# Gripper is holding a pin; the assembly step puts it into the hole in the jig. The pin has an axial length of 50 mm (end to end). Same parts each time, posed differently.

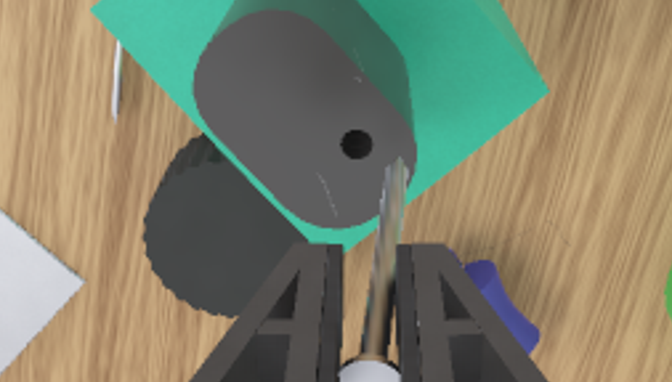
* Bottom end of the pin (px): (398, 157)
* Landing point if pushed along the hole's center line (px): (398, 150)

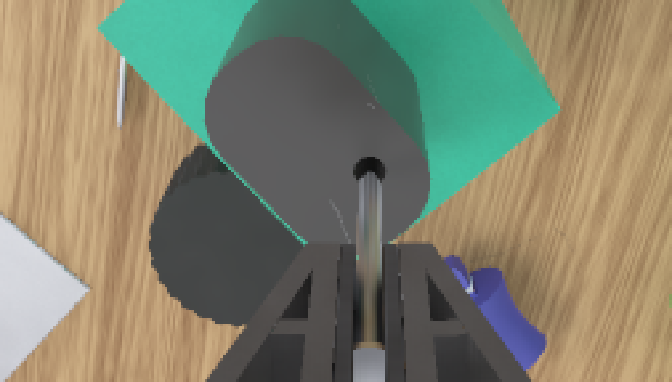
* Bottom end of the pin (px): (369, 172)
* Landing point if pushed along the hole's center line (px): (369, 171)

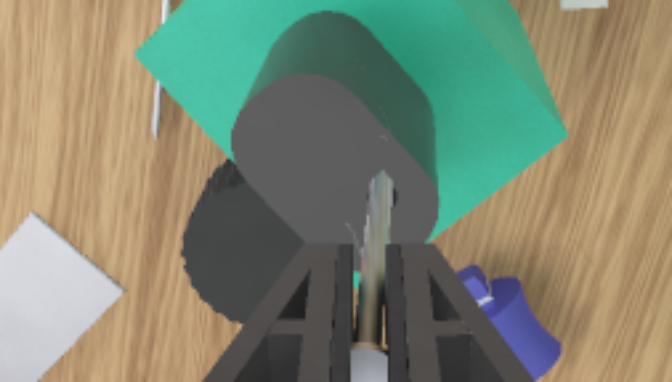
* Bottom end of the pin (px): (382, 171)
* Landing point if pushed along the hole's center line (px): (384, 145)

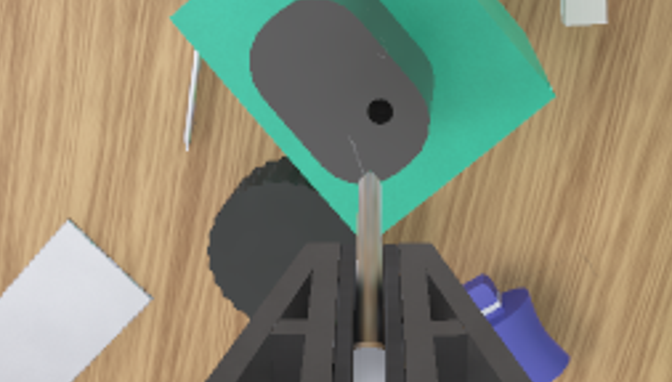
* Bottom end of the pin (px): (369, 172)
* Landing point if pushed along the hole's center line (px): (386, 118)

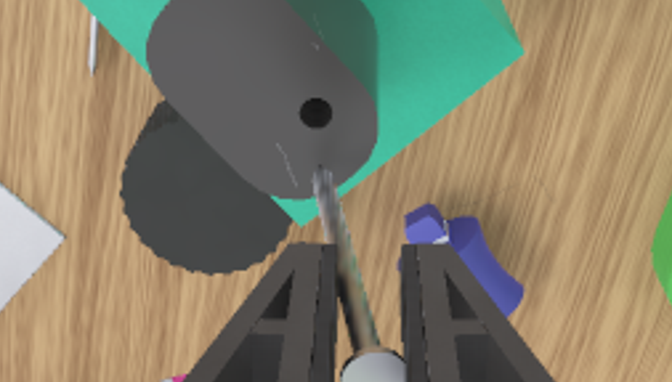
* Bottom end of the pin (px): (319, 165)
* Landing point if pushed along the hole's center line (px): (319, 165)
